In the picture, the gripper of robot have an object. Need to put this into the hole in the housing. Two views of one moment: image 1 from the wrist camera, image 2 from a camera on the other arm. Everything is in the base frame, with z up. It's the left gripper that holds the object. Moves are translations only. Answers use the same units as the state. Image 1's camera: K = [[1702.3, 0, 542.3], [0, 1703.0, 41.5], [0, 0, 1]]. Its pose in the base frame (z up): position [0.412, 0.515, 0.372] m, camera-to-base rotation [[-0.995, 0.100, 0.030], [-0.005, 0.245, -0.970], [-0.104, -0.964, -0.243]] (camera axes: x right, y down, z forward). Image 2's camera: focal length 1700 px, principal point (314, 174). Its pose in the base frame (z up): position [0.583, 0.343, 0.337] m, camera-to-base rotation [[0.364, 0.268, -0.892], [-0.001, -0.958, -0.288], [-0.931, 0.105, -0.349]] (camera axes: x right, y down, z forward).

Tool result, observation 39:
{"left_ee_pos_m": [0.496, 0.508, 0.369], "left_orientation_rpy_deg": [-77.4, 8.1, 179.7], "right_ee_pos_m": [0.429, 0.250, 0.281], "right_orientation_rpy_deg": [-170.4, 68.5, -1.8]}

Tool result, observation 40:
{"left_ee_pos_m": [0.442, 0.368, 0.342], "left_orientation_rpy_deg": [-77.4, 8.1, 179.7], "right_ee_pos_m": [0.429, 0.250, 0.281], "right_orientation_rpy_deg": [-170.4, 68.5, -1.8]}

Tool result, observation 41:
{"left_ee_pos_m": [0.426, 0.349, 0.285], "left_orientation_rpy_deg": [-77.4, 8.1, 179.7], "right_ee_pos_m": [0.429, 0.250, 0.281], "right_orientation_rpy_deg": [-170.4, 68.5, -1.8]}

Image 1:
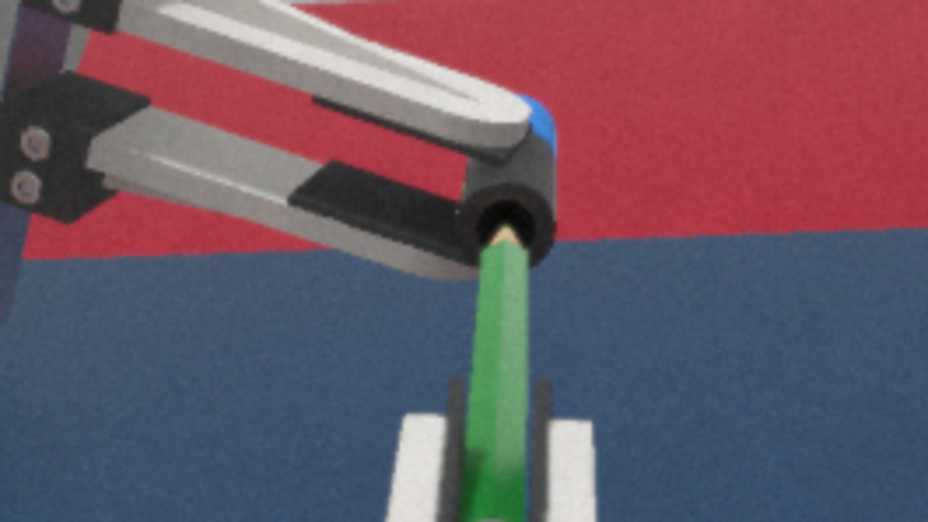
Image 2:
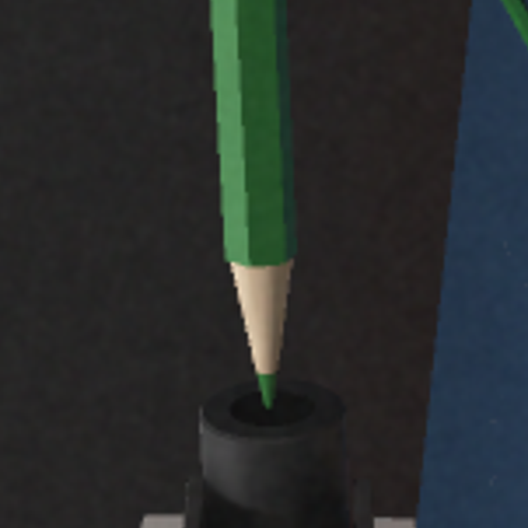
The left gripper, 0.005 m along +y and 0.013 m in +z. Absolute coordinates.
[0.426, 0.354, 0.298]
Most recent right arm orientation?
[-170.4, 68.5, -1.8]
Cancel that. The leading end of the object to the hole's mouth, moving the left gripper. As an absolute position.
[0.426, 0.349, 0.285]
